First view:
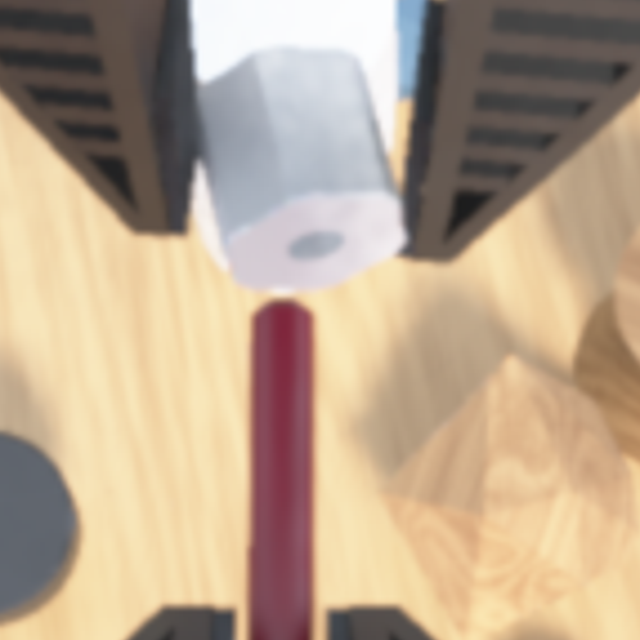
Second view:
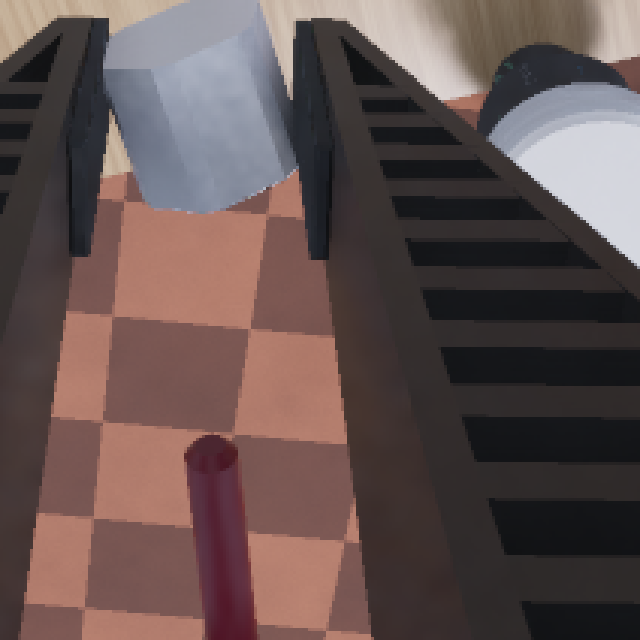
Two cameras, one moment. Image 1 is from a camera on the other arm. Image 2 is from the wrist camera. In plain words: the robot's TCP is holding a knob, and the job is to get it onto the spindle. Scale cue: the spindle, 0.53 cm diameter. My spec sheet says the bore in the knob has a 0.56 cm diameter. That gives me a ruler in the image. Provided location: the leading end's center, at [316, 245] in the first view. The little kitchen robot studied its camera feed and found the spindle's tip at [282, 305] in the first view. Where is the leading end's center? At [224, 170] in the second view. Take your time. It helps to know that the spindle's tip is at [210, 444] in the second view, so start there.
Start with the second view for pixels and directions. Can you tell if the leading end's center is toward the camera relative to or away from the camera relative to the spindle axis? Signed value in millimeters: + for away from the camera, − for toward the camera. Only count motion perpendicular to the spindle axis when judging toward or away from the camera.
22.8
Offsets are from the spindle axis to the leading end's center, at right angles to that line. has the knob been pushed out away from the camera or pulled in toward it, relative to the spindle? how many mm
pushed out away from the camera, 22.8 mm
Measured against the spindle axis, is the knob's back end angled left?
Yes
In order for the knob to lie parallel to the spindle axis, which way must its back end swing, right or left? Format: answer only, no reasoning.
Right
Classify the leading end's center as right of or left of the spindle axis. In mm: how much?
Right, 4.4 mm
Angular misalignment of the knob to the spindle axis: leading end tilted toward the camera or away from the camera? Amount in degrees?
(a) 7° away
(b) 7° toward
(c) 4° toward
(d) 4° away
c
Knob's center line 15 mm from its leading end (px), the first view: [282, 114]
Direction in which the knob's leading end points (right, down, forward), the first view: [0.21, 0.90, -0.37]
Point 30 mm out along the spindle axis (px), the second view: [179, 166]
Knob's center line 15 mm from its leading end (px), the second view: [182, 46]
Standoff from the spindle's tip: 16.7 mm
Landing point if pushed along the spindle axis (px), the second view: [237, 301]
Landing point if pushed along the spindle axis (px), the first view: [316, 409]
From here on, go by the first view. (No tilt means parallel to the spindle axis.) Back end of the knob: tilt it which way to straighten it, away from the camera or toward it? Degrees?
Toward the camera, 3°
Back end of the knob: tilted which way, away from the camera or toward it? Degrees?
Away from the camera, 3°
